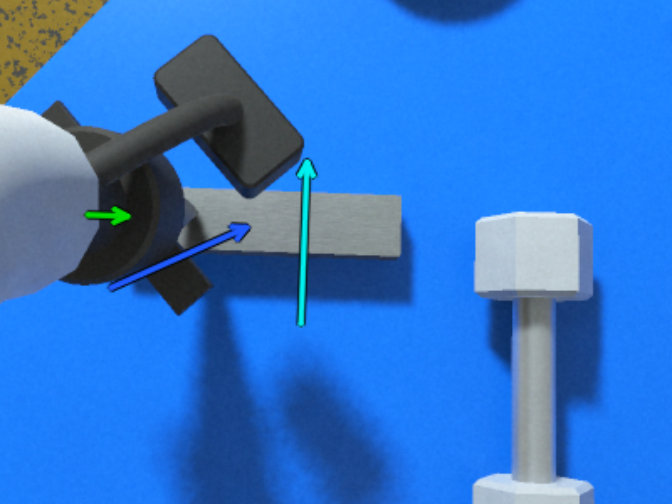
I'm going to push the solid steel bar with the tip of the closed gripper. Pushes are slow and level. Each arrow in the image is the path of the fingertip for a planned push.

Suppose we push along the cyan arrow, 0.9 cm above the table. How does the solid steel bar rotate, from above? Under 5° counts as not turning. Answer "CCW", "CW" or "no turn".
CCW
